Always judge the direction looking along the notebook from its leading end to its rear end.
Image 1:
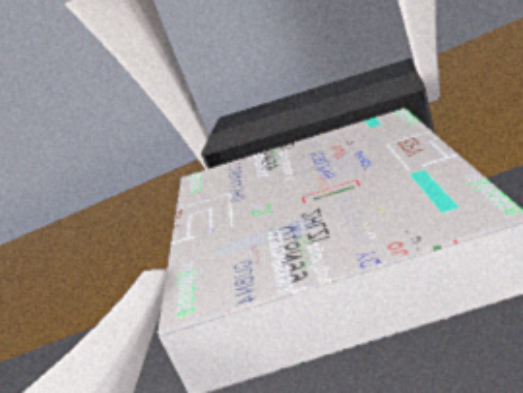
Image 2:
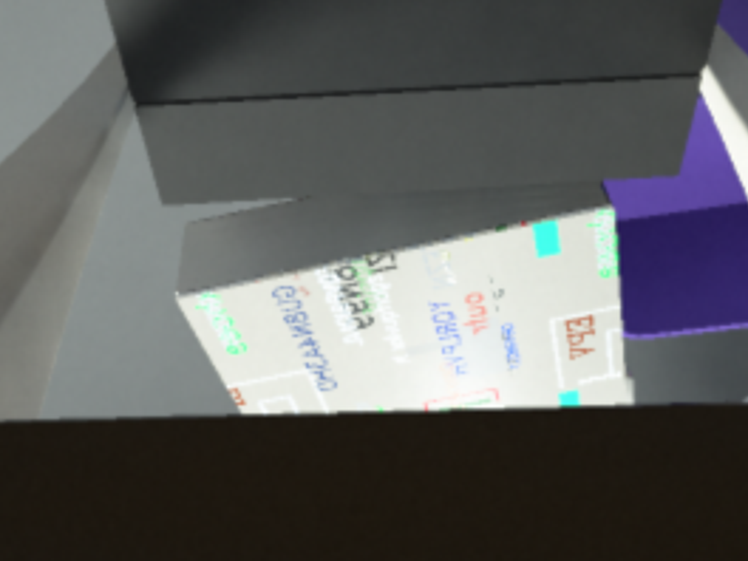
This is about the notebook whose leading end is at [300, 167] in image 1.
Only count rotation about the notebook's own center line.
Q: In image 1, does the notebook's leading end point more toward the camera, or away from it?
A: Away
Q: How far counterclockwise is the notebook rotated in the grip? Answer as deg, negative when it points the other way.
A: -13
